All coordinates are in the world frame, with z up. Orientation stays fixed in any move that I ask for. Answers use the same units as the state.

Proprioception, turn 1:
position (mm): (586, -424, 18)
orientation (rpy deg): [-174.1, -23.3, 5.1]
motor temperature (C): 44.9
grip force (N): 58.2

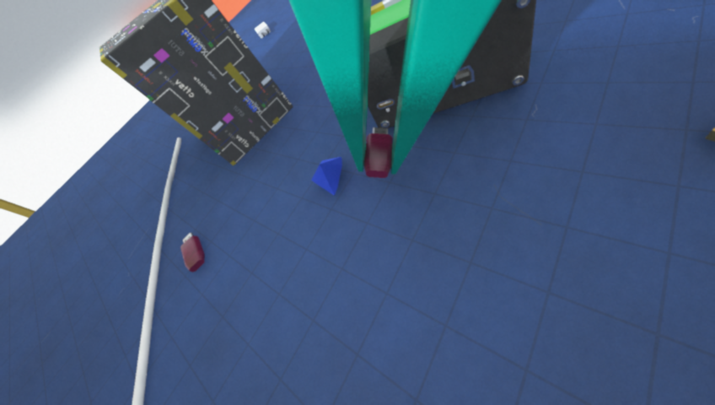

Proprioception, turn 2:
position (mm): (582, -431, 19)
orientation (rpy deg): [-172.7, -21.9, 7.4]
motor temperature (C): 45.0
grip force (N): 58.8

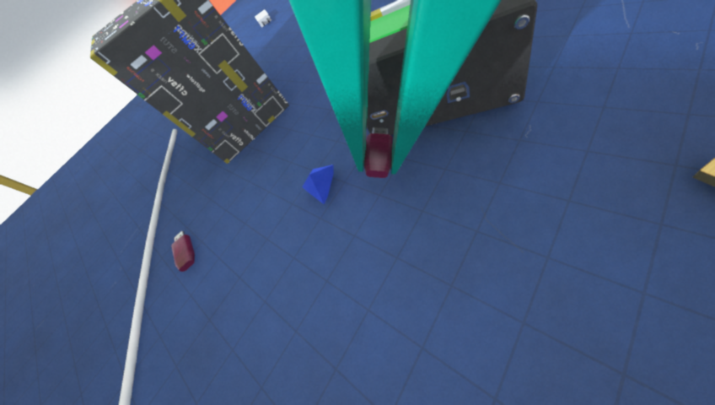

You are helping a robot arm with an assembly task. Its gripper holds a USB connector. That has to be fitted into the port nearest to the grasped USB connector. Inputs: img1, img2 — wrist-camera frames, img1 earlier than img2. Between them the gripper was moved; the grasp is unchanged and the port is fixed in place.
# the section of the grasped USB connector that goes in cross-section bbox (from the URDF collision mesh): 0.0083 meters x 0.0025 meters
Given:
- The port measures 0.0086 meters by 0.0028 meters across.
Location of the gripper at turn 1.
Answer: (586, -424, 18)
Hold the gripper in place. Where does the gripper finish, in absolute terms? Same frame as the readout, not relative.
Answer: (582, -431, 19)
